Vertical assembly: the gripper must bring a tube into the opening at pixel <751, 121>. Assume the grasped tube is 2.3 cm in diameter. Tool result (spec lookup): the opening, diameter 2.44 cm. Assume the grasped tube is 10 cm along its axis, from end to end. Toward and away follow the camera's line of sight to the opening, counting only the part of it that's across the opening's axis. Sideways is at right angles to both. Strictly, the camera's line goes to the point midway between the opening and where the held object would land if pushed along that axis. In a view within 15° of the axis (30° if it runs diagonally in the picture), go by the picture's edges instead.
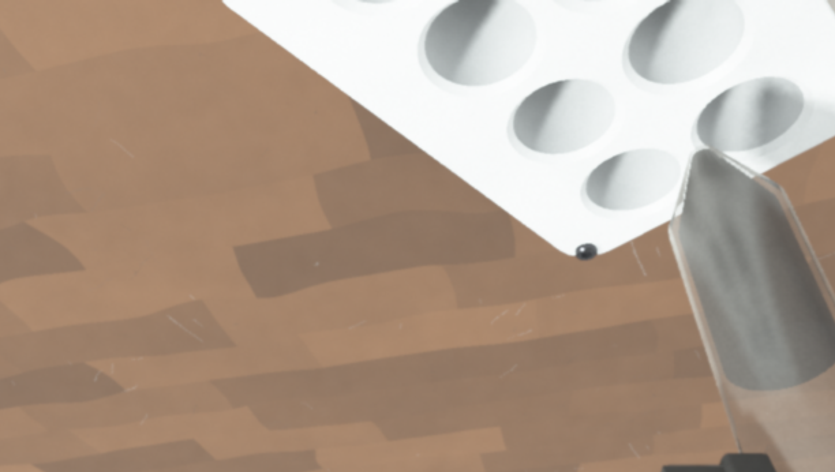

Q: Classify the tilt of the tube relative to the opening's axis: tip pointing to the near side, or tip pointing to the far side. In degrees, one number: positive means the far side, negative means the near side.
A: 8
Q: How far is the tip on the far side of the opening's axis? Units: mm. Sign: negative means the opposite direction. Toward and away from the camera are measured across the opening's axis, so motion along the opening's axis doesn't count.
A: -18.1
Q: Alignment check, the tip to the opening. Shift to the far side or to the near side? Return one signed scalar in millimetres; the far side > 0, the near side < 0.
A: 18.1
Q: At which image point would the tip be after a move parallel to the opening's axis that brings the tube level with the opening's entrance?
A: [682, 91]
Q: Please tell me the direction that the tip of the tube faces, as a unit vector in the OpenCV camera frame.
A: [0.00, -0.76, 0.65]
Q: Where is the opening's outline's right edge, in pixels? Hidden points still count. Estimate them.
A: [805, 101]
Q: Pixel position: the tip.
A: [702, 155]
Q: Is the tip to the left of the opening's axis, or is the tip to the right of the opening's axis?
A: left
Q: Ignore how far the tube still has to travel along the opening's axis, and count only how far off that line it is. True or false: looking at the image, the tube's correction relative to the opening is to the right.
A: True
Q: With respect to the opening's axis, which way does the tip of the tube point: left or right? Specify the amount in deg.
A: left, 3 degrees
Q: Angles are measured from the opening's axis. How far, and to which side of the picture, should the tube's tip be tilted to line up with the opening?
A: 3° to the right
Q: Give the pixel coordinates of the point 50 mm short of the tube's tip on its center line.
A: [772, 332]
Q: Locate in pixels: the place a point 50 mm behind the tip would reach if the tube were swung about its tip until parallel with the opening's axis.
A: [762, 354]
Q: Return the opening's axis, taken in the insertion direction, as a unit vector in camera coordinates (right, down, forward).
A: [-0.02, -0.85, 0.53]
